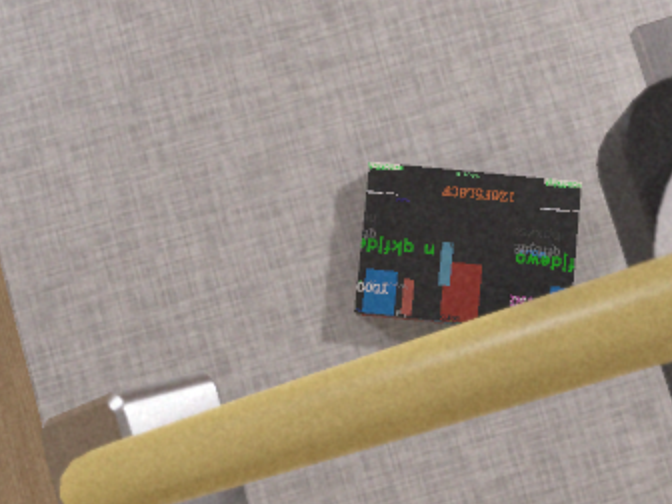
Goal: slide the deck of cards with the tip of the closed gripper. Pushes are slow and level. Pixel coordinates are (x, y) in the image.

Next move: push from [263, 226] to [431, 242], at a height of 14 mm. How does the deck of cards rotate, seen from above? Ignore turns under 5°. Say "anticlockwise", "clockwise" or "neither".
neither
